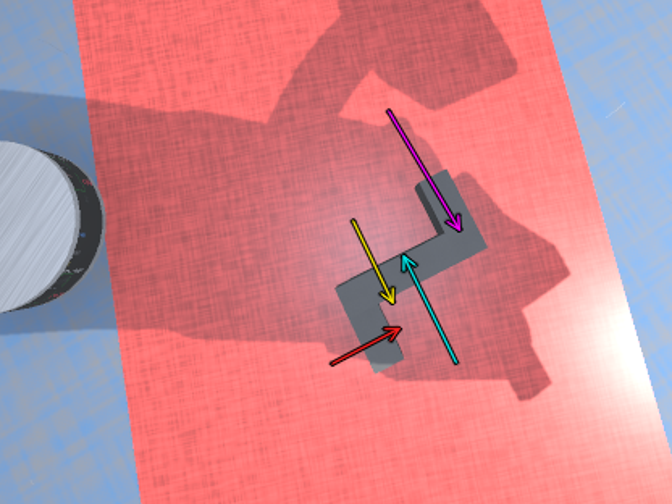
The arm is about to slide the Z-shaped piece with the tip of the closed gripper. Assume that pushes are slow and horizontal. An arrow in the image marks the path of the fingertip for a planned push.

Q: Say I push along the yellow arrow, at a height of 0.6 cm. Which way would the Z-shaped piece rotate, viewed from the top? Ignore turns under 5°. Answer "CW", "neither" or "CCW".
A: CCW
